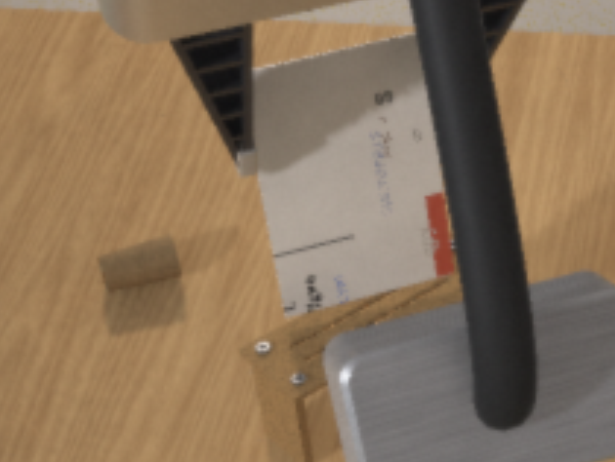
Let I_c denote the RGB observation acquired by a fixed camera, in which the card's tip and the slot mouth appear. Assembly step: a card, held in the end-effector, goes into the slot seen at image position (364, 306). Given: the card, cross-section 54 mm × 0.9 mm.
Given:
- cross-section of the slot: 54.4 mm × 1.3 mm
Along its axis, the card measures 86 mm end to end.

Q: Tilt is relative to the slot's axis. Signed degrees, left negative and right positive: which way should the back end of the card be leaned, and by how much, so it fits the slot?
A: +2°
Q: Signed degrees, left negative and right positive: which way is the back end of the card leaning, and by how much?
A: -2°
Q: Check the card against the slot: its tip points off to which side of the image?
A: Right
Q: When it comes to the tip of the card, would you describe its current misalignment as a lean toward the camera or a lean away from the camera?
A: Toward
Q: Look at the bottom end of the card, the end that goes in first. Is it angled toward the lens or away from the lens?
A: toward
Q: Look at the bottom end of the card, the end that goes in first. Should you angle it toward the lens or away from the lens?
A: away
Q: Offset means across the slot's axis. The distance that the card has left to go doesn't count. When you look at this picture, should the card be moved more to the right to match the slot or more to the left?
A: left
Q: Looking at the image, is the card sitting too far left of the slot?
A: No
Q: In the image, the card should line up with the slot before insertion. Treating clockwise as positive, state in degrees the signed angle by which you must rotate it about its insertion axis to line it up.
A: -21°
